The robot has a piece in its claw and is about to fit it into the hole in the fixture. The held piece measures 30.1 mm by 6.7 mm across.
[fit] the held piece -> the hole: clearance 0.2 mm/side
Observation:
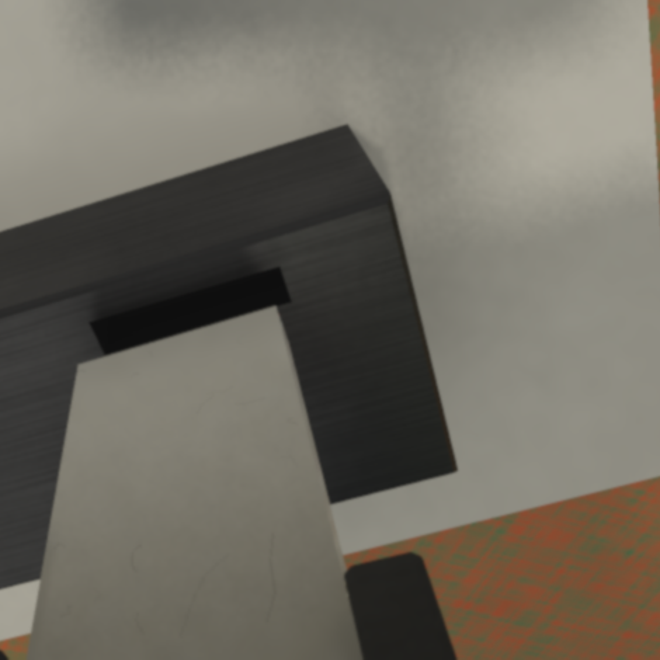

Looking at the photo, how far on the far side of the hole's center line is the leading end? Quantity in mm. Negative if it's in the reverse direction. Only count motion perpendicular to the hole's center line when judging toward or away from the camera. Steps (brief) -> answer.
Leading end at [183, 352], hole at [190, 312]
Gap along the axis ≈ 5.7 mm
Pushed straight in, it lands at [182, 326]
Its miss has a component of 13.5 px away from the camera
Scale that way ≈ 5.25 px/mm
Offset = 13.5 / 5.25 = 2.6 mm
Answer: 2.6
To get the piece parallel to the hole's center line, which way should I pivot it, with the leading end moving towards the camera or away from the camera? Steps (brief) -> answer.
If it were straight, the piece would be seen about 42° from end-on
It's seen about 40° from end-on
Its back end leans 42 - 40 = 2° towards the camera, so its leading end points away from the camera
Answer: towards
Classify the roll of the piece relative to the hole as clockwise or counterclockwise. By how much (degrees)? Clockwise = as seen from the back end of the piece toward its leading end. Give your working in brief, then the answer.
Across its leading end, its midline runs from [86, 380] to [282, 323]
Matched to the hole, that would run from [86, 380] to [282, 323]
So it's rolled about 0°
Answer: 0°
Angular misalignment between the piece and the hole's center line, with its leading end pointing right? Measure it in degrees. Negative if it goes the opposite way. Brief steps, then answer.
Leading end at [183, 352]
30 mm back along its center line: [189, 546]
If it were straight, that would be at [189, 554]
The difference has a component of 0.9 px right
At about 9.53 px/mm, that's 0.9 / 9.53 = 0.1 mm
Its back end leans asin(0.1 / 30) = 0° that way
Answer: 0
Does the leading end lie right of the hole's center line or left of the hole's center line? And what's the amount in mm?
1.3 mm left
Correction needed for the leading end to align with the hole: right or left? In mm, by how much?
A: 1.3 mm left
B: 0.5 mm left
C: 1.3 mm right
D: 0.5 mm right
C
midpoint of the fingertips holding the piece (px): [191, 647]
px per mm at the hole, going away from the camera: 5.3
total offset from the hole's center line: 2.9 mm
